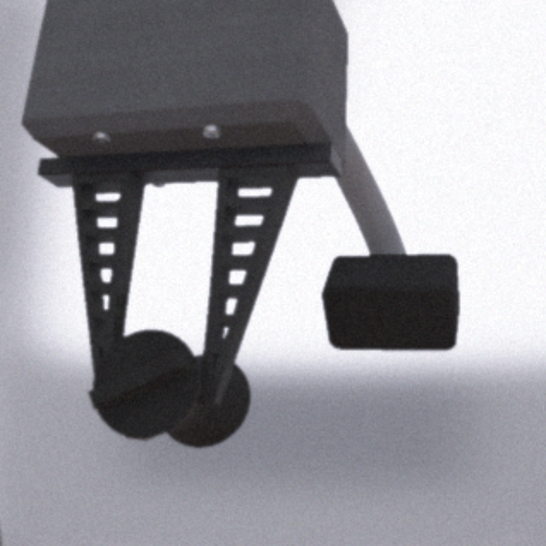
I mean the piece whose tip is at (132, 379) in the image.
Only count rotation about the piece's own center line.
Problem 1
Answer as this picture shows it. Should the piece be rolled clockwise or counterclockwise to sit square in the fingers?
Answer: clockwise
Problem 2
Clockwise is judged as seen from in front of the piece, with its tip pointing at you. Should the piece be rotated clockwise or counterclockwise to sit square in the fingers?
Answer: clockwise
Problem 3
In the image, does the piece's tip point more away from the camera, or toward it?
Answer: toward
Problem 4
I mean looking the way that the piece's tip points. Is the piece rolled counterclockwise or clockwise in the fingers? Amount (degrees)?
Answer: clockwise, 28°
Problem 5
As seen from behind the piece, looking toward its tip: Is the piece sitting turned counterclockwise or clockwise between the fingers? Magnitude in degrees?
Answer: clockwise, 28°
